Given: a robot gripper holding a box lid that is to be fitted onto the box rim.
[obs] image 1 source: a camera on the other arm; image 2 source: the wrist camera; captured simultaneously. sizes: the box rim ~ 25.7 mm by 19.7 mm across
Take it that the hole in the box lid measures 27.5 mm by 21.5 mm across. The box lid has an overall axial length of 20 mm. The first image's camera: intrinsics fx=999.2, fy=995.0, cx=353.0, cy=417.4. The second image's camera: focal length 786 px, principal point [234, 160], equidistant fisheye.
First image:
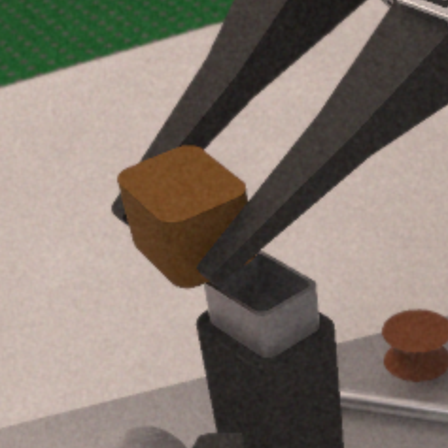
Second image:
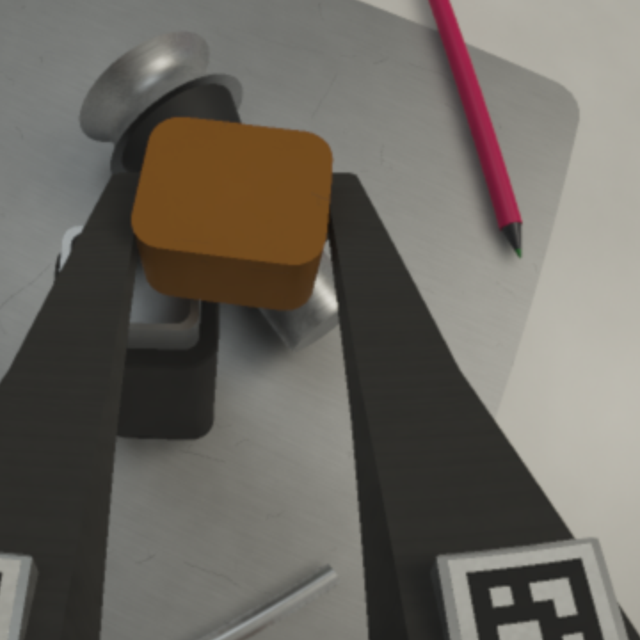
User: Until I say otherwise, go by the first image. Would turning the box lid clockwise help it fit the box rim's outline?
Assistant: No.
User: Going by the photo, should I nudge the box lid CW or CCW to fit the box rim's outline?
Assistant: Nudge it 8° CCW.
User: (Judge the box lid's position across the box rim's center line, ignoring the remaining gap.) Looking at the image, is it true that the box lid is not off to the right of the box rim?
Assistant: Yes
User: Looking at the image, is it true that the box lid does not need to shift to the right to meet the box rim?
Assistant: No
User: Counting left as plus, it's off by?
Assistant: 15.1 mm
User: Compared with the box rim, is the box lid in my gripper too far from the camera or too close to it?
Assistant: It's too far from the camera.
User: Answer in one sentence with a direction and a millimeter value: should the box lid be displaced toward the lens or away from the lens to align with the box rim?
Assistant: It should be displaced 12.8 mm toward the lens.
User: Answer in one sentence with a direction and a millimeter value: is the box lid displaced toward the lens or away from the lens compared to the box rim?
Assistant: It is displaced 12.8 mm away from the lens.
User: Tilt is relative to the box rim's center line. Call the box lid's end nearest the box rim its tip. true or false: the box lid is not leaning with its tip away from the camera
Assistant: false
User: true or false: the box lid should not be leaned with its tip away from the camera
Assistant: true
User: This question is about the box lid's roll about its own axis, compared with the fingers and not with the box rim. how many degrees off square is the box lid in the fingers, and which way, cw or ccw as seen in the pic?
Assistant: 8° cw
